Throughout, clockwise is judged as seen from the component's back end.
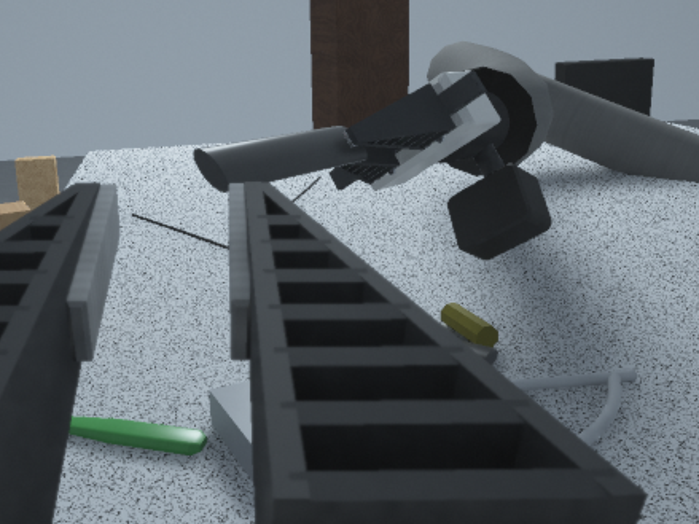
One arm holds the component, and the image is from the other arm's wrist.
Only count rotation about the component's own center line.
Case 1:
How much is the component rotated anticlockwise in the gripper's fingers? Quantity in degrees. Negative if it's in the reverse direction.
-15
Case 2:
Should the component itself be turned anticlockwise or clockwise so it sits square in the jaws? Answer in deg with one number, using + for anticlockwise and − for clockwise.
15
